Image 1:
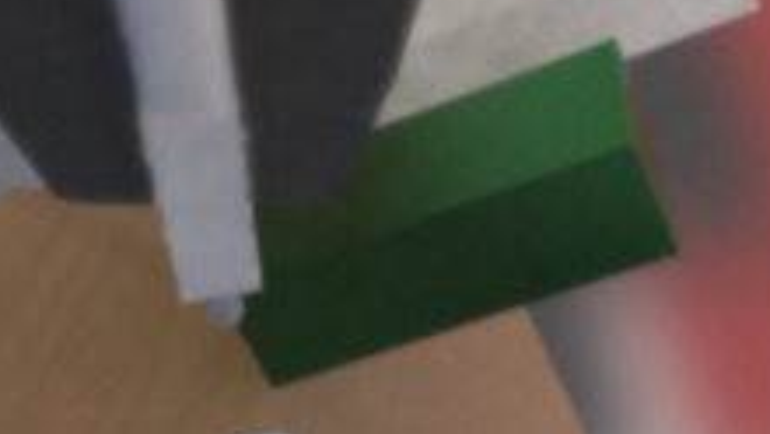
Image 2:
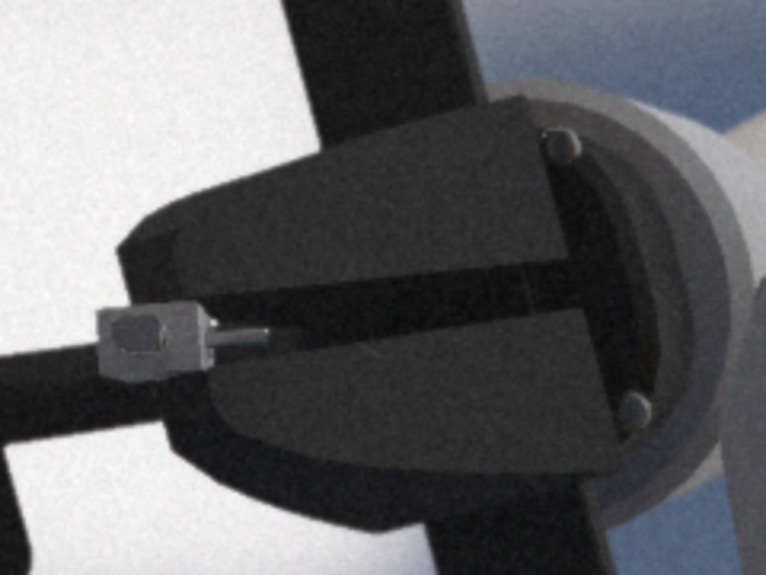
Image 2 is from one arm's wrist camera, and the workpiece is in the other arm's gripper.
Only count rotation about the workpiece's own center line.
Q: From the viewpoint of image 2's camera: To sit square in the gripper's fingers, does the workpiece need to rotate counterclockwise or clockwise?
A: counterclockwise
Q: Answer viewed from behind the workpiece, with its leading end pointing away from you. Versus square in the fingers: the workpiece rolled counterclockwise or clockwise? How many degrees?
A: counterclockwise, 11°
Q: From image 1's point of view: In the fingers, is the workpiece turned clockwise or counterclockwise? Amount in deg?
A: counterclockwise, 11°
